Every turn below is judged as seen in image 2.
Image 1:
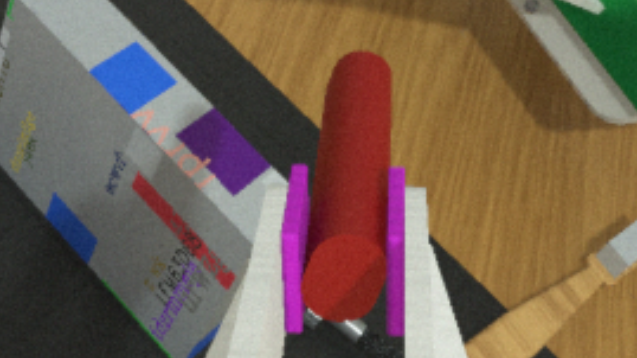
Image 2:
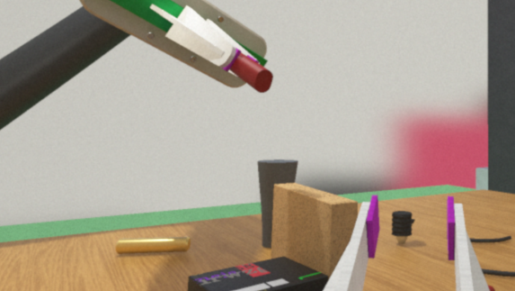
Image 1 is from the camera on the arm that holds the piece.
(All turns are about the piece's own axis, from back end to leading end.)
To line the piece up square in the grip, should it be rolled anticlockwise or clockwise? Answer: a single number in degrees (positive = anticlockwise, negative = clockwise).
-20

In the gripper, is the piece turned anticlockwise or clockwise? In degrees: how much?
20° anticlockwise
